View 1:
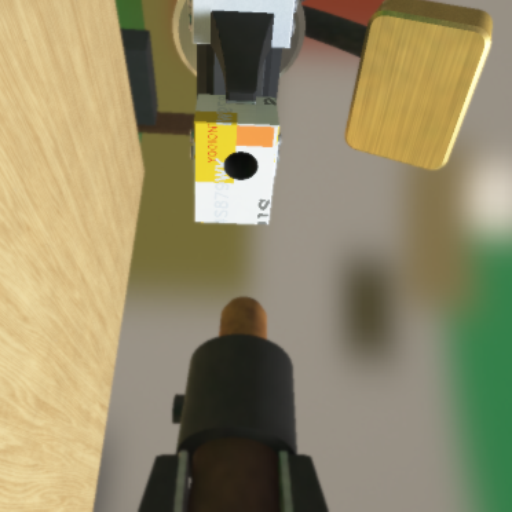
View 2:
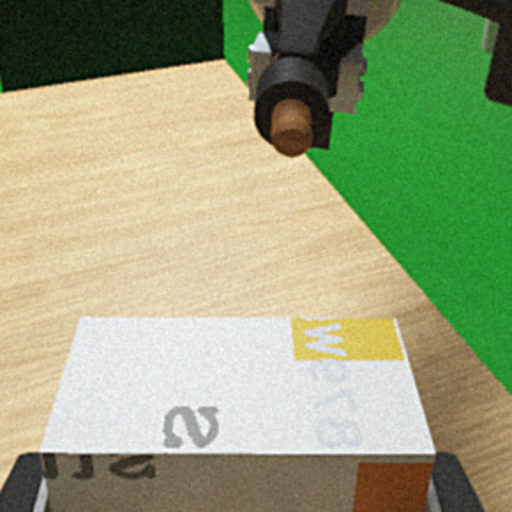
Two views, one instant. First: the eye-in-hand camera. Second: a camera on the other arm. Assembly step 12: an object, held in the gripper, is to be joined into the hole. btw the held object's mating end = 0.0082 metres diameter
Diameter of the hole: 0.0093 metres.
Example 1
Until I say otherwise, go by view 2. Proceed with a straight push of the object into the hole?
No. Swing the object's tail end 3.8 degrees left and 3.3 degrees towards the camera, pivoting on its tip. Shift the object 6 mm left. Then slide it straight in.
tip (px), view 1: [244, 309]
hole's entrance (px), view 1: [240, 166]
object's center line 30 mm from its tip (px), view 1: [235, 486]
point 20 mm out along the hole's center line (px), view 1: [240, 213]
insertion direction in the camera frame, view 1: [0.01, -0.60, 0.80]
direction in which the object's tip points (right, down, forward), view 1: [0.05, -0.54, 0.84]
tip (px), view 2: [291, 143]
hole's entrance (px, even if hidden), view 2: [272, 375]
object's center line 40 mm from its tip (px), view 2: [291, 70]
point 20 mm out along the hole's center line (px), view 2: [266, 260]
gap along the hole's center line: 53 mm
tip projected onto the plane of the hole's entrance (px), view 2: [325, 374]
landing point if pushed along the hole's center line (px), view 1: [243, 147]
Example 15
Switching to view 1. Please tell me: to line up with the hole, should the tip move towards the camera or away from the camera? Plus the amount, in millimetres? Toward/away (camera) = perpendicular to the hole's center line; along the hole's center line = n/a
away, 6 mm
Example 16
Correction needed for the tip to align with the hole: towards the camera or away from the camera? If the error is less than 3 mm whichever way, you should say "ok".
away
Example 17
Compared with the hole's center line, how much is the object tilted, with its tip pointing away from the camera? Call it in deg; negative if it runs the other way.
4.3
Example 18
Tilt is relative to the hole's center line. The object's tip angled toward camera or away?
away
